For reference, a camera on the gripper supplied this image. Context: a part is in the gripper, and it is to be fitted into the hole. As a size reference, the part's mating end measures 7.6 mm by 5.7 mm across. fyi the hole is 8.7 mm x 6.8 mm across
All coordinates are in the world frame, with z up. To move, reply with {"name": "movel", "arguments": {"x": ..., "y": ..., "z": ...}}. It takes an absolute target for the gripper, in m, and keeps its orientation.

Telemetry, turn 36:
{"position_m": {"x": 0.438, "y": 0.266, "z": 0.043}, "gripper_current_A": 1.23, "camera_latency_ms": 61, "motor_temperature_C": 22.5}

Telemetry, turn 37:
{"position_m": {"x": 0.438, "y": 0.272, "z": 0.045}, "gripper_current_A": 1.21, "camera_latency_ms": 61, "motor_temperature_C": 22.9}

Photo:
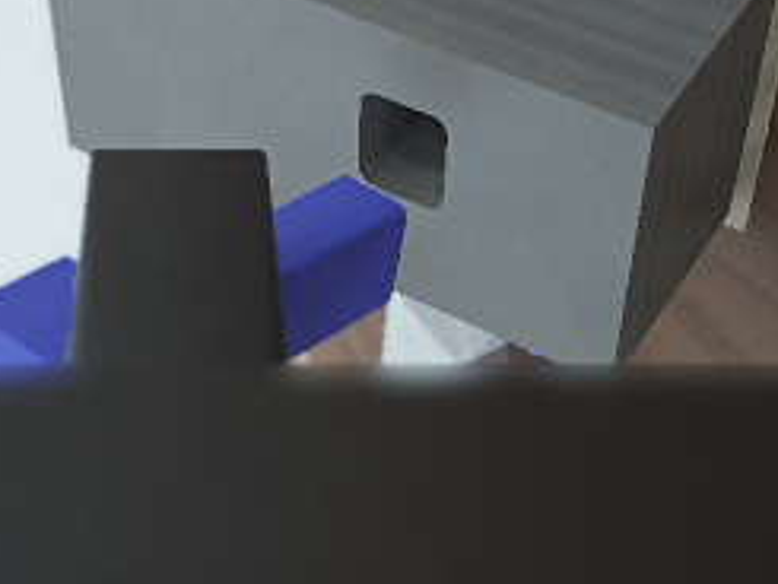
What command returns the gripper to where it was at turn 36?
{"name": "movel", "arguments": {"x": 0.438, "y": 0.266, "z": 0.043}}
